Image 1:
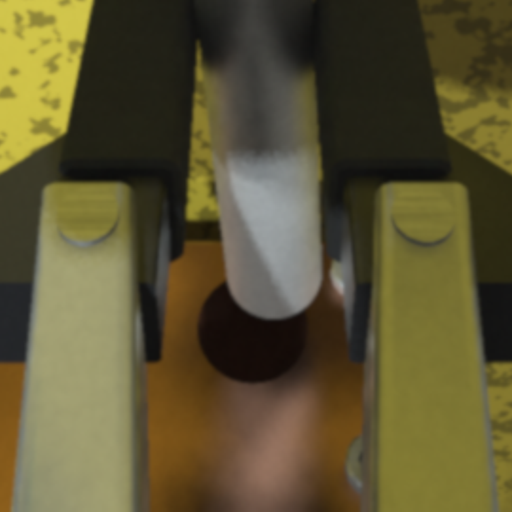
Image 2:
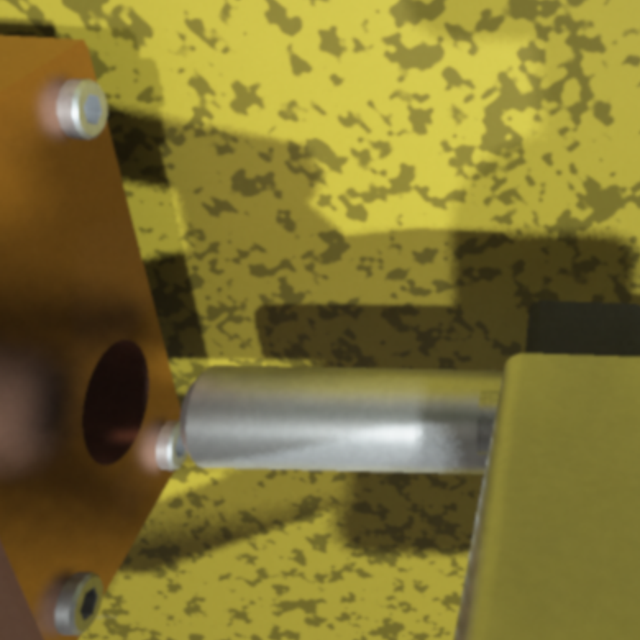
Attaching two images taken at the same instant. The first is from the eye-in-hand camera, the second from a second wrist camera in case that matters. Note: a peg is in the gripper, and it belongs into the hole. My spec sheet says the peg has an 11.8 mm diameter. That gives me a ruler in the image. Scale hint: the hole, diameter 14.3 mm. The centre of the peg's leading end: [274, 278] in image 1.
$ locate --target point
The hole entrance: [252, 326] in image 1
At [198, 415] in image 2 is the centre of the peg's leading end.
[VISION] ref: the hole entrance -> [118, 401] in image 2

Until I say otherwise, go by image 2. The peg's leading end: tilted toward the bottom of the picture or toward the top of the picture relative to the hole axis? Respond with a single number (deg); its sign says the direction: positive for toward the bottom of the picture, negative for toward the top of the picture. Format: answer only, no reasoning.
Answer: 1
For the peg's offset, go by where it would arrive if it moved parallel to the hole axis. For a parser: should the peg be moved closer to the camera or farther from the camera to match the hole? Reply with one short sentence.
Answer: It should be moved closer to the camera.
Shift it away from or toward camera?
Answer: Toward
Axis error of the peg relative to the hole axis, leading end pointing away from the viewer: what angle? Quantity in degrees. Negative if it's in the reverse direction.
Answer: 3
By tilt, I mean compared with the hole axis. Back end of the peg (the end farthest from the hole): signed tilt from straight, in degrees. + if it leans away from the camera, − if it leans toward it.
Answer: -3°
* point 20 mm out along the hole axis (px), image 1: [252, 230]
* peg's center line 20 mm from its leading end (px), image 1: [267, 178]
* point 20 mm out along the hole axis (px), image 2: [289, 409]
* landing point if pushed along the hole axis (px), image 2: [128, 411]
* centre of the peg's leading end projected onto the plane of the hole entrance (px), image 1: [274, 316]
